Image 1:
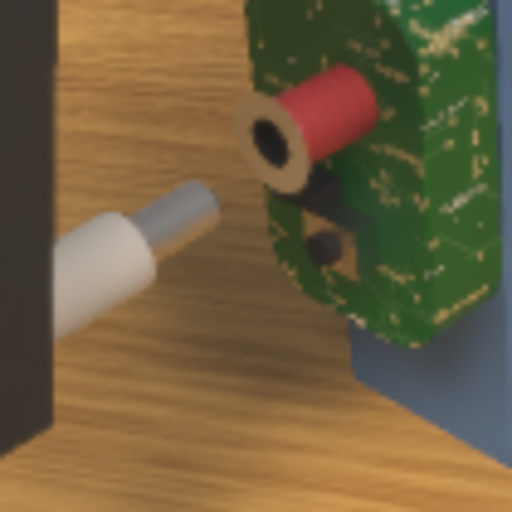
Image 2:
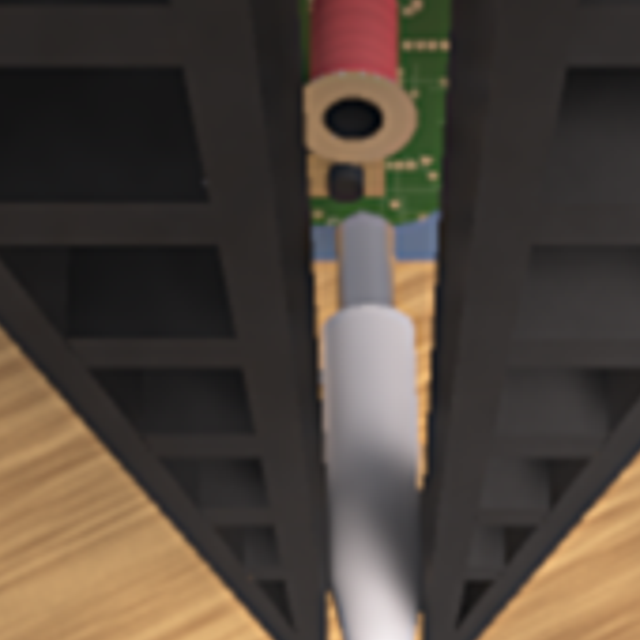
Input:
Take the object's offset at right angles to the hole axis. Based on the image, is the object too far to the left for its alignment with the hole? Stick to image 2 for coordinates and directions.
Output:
No

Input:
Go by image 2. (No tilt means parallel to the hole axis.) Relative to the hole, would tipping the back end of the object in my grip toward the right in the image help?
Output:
No

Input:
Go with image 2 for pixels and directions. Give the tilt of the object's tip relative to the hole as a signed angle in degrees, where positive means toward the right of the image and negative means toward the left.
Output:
-2°

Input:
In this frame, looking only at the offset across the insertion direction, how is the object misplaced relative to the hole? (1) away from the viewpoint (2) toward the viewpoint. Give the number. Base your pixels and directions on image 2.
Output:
1
